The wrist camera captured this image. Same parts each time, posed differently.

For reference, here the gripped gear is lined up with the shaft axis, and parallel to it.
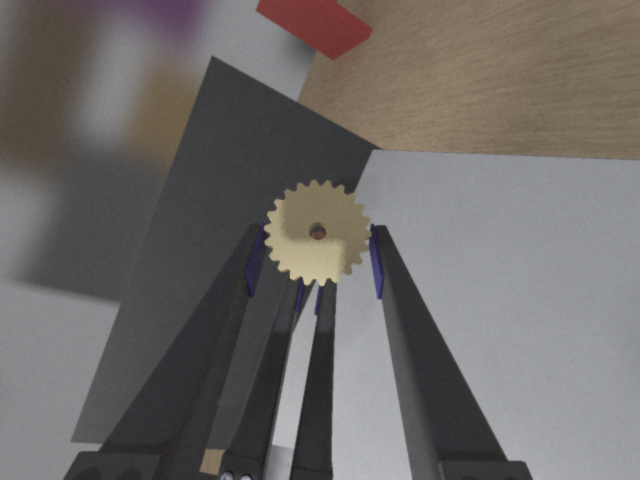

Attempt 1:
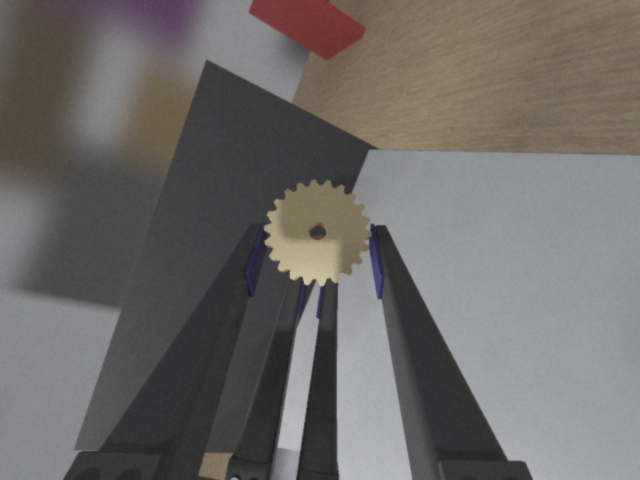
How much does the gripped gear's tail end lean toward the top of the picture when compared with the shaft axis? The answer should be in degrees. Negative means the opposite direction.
0
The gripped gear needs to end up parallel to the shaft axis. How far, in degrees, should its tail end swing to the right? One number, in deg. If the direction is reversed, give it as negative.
0
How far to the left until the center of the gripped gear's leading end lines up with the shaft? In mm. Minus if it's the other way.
0
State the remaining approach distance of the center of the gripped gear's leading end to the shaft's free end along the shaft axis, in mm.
Can't tell exactly when looking along the axis: probably 2 to 20 mm. A look from the side would settle it.

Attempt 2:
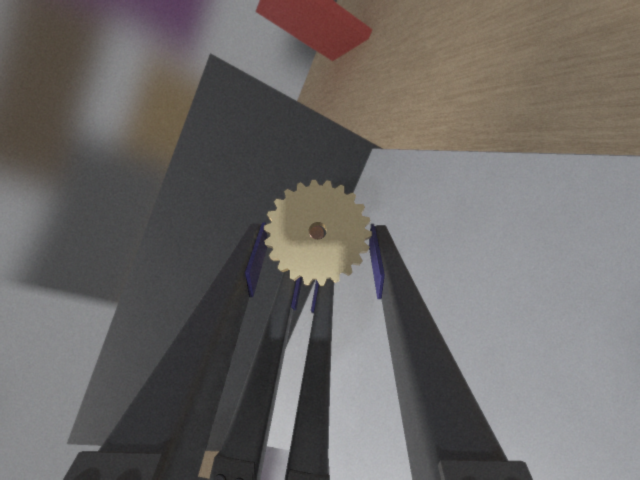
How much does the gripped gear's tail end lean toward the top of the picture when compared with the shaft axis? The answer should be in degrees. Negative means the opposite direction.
1
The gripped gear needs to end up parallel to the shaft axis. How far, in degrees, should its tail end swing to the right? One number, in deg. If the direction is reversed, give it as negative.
0
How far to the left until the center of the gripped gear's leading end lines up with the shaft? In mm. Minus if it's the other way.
1
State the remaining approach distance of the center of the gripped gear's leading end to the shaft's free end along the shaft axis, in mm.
Can't tell exactly when looking along the axis: probably 0 to 12 mm. A look from the side would settle it.

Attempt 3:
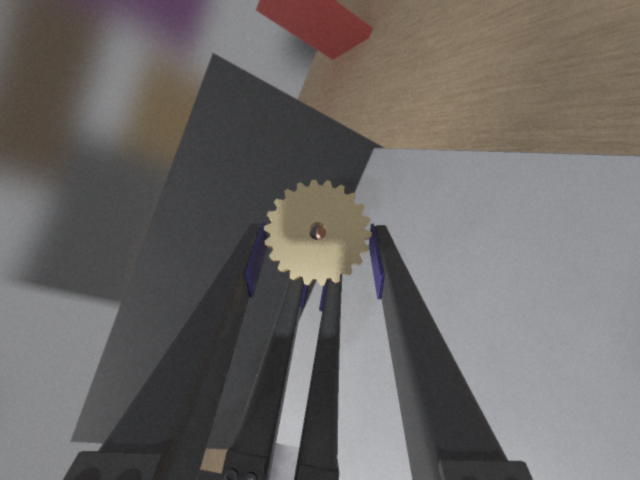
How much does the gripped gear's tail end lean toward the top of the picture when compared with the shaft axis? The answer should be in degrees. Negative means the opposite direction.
0
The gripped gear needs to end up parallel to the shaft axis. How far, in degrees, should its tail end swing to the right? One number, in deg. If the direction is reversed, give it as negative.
0
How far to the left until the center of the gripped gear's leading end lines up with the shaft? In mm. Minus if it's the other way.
-3
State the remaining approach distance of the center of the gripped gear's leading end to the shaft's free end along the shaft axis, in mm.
Can't tell exactly when looking along the axis: probably 0 to 15 mm. A look from the side would settle it.

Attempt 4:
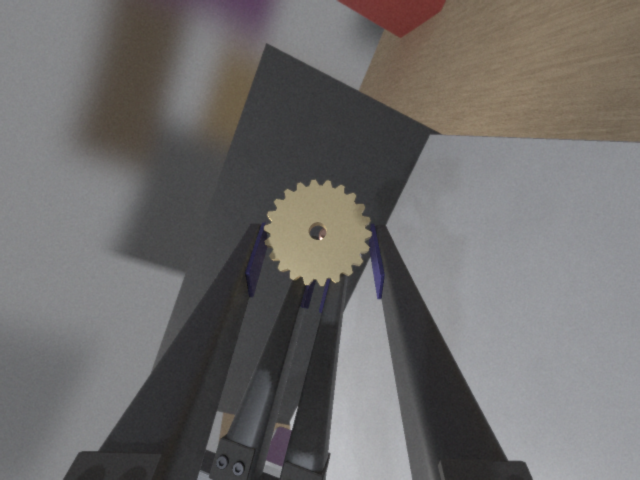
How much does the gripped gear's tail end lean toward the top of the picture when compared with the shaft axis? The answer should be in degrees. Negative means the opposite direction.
2
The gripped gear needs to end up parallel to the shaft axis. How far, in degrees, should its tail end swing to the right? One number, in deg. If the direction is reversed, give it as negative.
-10
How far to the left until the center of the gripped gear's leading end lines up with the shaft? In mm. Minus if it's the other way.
-3
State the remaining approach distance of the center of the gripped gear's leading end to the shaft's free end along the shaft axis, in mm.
Can't tell exactly when looking along the axis: probably 0 to 13 mm. A look from the side would settle it.
